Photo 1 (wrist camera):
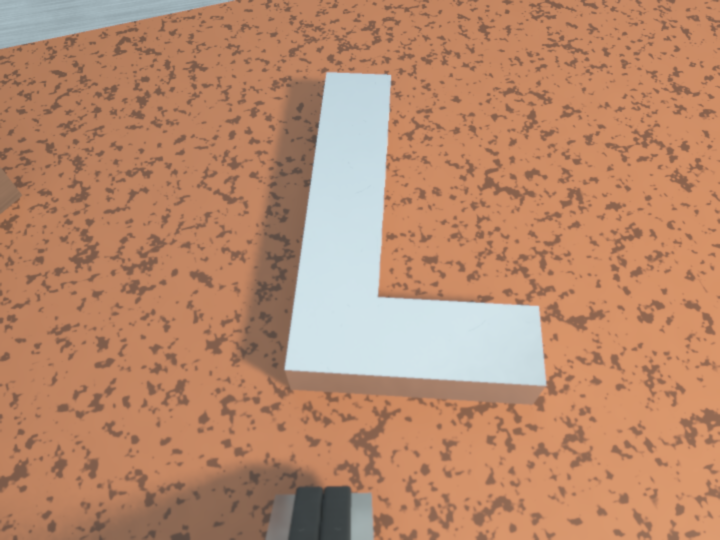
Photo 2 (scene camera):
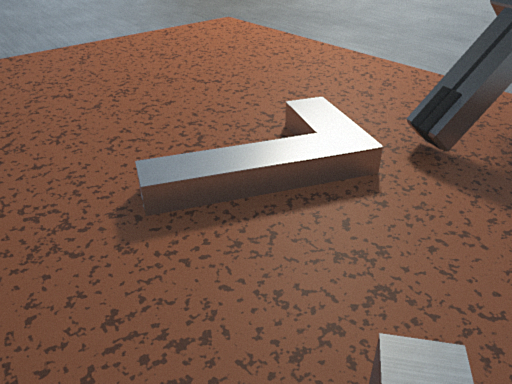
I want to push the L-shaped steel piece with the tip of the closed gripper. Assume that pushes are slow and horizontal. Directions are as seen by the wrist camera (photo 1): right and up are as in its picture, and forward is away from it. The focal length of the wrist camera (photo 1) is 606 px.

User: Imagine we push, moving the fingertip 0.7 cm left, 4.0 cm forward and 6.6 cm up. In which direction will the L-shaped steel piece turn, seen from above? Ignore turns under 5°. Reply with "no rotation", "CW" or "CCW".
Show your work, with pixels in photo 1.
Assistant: The push goes from (324, 520) to (309, 266).
In photo 1, it goes mostly up.
The center of mass is at (374, 249).
The push's line passes left of the center of mass.
Pushing up, left of the center of mass, turns it clockwise.
Answer: CW
